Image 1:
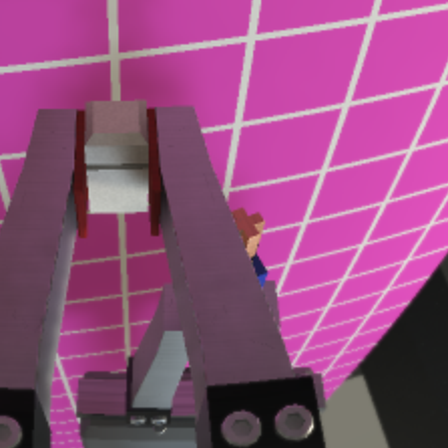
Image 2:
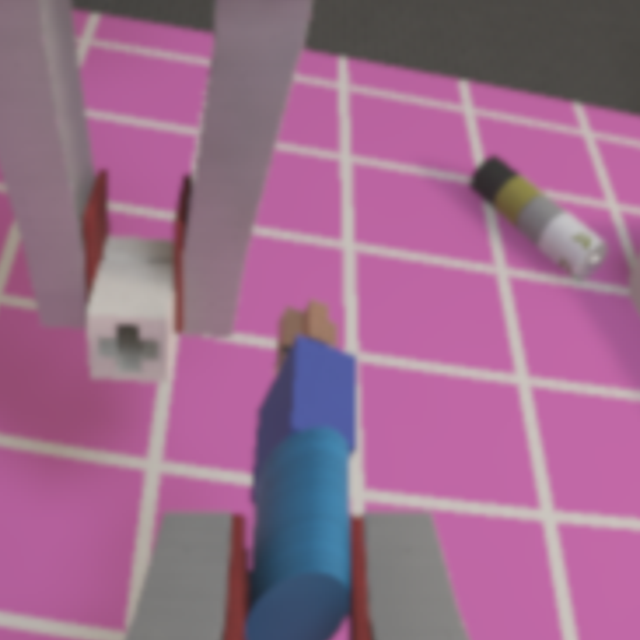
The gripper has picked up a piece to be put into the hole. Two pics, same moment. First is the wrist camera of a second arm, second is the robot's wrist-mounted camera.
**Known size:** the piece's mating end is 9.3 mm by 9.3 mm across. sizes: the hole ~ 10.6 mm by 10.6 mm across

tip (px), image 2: [308, 321]
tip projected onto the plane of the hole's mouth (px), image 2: [308, 312]
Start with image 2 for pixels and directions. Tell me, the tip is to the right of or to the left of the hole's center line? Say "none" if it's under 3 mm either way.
right
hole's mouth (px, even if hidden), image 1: [118, 190]
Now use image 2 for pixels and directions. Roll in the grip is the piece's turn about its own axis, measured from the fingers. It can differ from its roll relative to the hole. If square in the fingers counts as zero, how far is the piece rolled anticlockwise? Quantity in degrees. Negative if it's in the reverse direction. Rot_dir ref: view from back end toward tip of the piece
-23
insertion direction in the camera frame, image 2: [-0.03, -0.52, 0.85]
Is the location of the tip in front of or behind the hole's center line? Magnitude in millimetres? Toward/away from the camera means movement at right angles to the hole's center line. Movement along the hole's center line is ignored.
in front, 12.4 mm
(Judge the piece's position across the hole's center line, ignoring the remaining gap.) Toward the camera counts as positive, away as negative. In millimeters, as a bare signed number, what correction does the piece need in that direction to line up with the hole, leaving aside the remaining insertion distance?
-12.4
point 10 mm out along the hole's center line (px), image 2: [120, 385]
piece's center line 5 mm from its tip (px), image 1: [243, 233]
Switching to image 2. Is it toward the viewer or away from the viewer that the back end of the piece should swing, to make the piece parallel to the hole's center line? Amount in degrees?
toward, 1°
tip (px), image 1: [245, 222]
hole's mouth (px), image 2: [128, 348]
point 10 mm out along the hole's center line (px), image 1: [119, 213]
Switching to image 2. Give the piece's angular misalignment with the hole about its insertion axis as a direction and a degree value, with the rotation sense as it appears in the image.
clockwise 19 deg
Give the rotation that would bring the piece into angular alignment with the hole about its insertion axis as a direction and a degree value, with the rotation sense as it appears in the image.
anticlockwise 19 deg
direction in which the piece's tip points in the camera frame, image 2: [-0.01, -0.54, 0.84]
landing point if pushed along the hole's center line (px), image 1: [247, 216]
